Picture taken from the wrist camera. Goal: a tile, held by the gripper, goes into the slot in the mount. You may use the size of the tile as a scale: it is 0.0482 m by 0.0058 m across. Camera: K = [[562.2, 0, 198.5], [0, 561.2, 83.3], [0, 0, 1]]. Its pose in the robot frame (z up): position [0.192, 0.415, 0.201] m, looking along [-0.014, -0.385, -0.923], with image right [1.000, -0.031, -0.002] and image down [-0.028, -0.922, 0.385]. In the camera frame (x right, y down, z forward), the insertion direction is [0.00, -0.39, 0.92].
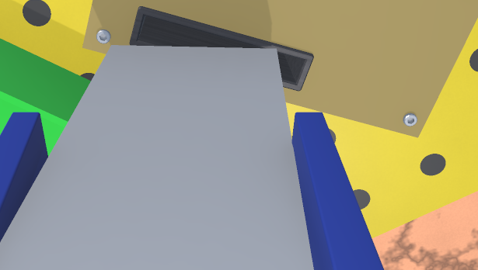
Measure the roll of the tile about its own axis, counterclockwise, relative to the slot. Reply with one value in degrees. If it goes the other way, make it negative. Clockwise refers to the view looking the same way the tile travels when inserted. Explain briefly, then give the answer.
Across its tip, its midline runs from (112, 53) to (276, 57)
Matched to the slot, that would run from (113, 32) to (271, 78)
So it's rolled about 16° counterclockwise
Answer: 16
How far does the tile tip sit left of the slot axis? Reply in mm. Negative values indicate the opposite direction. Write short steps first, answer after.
Tip at (193, 55), slot at (222, 50)
Gap along the axis ≈ 5.0 mm
Pushed straight in, it lands at (193, 50)
Its miss has a component of 28.5 px left
Scale that way ≈ 3.32 px/mm
Offset = 28.5 / 3.32 = 8.6 mm
Answer: 8.6
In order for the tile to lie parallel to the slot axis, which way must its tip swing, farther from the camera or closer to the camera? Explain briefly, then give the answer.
If it were straight, the tile would be seen about 20° from end-on
It's seen about 23° from end-on
Its back end leans 23 - 20 = 3° farther from the camera, so its tip points closer to the camera
Answer: farther
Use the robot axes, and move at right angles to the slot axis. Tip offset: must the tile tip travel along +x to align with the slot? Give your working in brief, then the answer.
Move right ≈ 8.6 mm, along [1.00, 0.01, 0.00]
Move farther from the camera ≈ 0.5 mm, along [0.01, -1.00, 0.00]
x: 8.6 × 1.0 + 0.5 × 0.01 = 8.6 mm
Answer: yes
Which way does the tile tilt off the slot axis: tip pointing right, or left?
right
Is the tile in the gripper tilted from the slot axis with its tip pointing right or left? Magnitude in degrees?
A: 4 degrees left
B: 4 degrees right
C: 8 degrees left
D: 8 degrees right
B
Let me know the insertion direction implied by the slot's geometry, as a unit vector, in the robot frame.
[0.00, 0.00, -1.00]
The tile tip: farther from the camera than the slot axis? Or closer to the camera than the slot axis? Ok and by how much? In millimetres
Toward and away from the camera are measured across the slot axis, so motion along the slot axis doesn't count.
closer, 0.5 mm
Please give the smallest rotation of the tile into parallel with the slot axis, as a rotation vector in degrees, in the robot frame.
[-2, 4, 0]
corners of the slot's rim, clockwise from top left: (144, 16), (305, 60), (296, 83), (137, 40)
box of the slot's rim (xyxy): [137, 16, 305, 83]
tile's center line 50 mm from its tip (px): (176, 144)
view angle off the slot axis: 19 degrees
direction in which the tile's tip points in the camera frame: [0.06, -0.42, 0.90]
